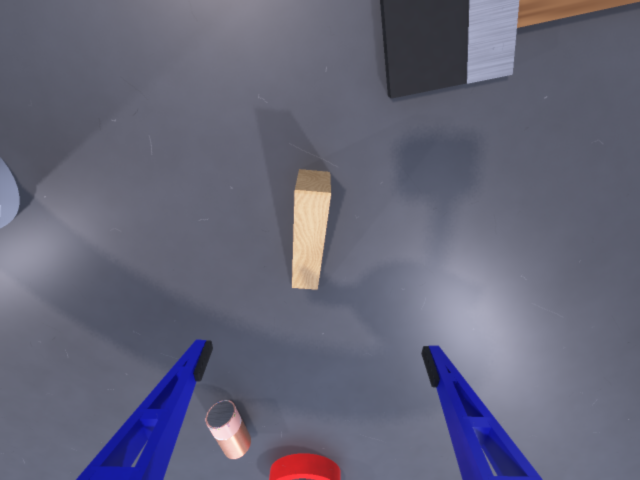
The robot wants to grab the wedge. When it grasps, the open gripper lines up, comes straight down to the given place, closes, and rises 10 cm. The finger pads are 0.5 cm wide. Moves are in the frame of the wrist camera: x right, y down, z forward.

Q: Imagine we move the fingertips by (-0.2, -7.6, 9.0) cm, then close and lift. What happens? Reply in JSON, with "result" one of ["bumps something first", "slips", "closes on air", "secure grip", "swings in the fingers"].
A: {"result": "secure grip"}

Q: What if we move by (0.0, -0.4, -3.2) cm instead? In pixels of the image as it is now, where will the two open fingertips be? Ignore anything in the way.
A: (180, 362) and (452, 369)

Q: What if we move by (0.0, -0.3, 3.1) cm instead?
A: (232, 318) and (403, 322)
